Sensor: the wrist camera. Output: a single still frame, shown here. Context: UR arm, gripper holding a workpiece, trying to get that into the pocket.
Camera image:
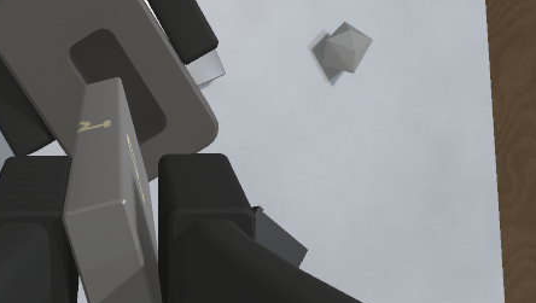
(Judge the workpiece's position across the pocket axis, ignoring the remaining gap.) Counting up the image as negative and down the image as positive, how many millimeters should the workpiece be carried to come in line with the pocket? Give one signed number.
-4.7 mm
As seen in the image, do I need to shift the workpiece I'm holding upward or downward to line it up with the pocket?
upward
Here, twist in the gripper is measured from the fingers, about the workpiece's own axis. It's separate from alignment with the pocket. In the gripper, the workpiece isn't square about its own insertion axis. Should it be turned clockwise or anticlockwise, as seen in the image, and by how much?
clockwise, 14°
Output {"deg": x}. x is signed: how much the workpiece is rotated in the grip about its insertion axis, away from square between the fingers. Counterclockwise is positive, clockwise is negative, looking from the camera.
{"deg": 14}
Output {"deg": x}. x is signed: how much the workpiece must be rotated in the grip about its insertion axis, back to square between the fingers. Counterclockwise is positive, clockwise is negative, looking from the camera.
{"deg": -14}
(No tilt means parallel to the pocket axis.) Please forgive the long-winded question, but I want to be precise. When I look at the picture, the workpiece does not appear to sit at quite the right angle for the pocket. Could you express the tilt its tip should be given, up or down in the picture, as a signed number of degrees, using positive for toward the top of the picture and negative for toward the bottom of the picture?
-2°
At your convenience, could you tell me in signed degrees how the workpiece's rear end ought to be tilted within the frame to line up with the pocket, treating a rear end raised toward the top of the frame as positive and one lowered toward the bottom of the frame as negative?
+2°
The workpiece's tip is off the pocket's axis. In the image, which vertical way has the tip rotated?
Up
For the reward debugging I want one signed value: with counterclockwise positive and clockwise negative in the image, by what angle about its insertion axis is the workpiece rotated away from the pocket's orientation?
-18°
